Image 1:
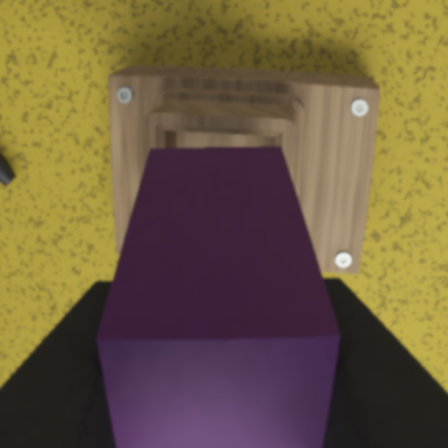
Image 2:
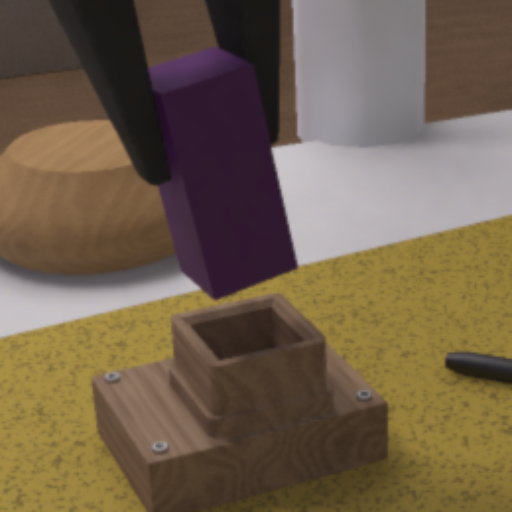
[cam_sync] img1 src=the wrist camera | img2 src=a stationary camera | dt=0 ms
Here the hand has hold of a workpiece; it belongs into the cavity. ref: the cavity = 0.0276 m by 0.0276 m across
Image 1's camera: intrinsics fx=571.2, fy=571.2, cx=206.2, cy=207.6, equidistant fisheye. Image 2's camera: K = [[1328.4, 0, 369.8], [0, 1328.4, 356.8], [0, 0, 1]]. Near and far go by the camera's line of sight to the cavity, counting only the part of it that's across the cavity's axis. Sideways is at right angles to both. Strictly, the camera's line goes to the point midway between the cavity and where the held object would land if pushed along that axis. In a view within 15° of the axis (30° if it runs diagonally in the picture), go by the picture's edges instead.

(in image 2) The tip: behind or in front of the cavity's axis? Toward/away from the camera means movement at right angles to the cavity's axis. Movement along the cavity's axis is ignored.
in front
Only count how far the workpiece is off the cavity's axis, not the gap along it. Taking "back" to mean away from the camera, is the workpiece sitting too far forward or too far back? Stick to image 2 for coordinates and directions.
too far forward
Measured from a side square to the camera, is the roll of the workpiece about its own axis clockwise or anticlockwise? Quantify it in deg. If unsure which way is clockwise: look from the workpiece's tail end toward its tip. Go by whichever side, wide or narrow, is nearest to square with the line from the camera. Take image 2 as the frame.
anticlockwise, 18°
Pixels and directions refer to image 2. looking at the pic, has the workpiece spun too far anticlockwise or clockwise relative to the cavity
anticlockwise
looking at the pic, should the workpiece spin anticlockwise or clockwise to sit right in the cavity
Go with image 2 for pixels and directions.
clockwise
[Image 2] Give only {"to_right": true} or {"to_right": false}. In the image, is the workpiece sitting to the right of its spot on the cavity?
{"to_right": false}
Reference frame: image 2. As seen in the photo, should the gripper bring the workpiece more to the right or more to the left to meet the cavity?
It should bring it more to the right.
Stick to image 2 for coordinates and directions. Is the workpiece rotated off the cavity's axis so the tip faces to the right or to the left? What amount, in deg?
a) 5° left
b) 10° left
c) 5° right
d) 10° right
d
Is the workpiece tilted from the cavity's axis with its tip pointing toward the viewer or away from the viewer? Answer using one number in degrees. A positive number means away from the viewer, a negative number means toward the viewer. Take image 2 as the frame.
0
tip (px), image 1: (216, 206)
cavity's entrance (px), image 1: (217, 188)
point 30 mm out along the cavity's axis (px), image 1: (194, 238)
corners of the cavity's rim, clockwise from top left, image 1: (162, 132), (274, 139), (268, 242), (164, 233)
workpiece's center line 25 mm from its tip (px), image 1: (217, 268)
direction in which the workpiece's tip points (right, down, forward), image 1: [0.01, -0.44, 0.90]
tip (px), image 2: (238, 270)
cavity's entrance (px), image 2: (247, 327)
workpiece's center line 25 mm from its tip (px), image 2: (219, 192)
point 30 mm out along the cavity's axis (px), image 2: (242, 237)
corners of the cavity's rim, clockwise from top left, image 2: (188, 319), (271, 301), (307, 337), (221, 356)
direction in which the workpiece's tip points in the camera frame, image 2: [0.17, 0.86, 0.49]
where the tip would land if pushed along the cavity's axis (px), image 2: (242, 335)
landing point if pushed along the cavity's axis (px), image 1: (230, 173)
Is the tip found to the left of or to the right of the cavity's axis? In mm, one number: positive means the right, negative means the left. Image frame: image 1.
1.5
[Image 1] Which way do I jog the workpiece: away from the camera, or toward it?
away
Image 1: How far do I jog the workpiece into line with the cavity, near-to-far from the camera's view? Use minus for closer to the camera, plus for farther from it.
+5.0 mm
